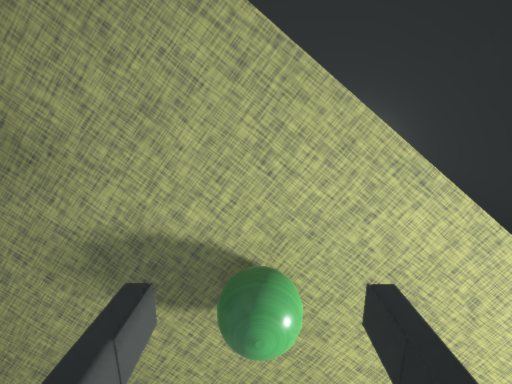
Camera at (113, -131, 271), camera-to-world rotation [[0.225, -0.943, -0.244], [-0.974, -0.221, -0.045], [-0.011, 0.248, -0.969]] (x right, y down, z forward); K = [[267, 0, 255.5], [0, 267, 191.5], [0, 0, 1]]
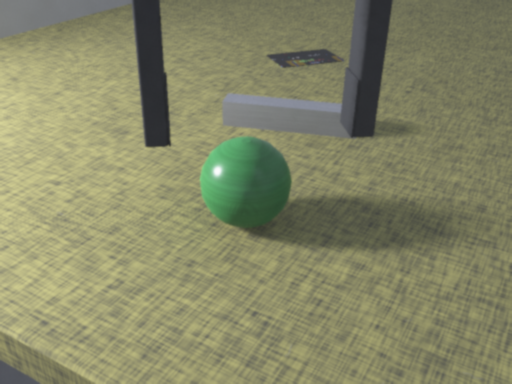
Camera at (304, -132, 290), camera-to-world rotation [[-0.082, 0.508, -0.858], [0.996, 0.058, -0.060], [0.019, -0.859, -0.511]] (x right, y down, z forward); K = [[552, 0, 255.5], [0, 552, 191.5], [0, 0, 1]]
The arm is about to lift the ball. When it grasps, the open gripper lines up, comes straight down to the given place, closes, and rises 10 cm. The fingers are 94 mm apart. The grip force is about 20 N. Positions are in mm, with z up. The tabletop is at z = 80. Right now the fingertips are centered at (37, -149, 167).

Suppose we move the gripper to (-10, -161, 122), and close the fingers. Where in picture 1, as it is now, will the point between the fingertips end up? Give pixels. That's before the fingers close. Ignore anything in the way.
(259, 322)

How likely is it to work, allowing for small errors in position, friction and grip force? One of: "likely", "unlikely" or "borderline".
borderline
